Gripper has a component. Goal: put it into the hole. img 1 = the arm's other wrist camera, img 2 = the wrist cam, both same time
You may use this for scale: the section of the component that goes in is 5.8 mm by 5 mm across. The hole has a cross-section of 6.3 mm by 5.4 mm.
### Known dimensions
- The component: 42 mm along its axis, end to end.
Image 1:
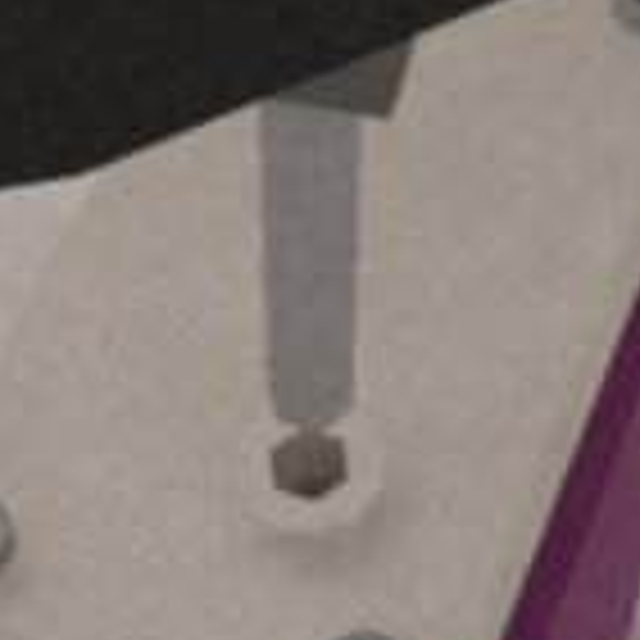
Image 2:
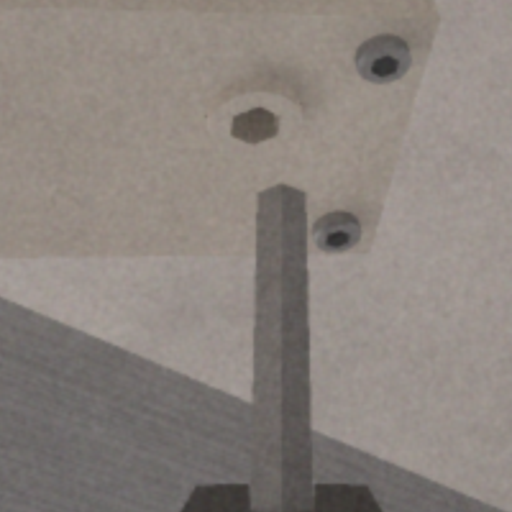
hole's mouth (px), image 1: (309, 464)
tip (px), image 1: (310, 402)
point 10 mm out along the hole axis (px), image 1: (302, 388)
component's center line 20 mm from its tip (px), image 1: (309, 183)
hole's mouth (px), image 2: (255, 126)
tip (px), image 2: (281, 199)
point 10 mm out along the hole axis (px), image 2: (265, 197)
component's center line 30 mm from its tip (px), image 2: (281, 493)
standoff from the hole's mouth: 11 mm
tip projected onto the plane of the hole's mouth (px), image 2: (269, 118)
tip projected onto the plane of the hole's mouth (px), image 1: (317, 485)

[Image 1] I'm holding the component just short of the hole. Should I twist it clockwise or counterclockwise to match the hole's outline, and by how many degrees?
Clockwise, 8 degrees.

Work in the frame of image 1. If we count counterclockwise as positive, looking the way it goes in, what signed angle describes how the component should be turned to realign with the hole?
-8°

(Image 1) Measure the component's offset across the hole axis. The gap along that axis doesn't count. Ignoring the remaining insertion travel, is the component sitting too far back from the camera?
No.

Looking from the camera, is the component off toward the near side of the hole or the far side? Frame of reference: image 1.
Near side

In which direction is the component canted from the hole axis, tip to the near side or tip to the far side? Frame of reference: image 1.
near side

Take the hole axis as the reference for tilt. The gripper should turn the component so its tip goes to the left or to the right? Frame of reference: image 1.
So the tip goes to the right.

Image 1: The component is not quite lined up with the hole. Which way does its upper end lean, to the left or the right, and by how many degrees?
To the right, 3°

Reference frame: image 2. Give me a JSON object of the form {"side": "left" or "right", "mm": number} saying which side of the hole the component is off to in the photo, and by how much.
{"side": "right", "mm": 2}

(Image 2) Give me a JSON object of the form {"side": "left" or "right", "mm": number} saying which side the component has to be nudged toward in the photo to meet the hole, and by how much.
{"side": "left", "mm": 2}

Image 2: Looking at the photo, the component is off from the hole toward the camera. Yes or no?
Yes

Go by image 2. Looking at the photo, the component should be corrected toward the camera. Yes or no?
No
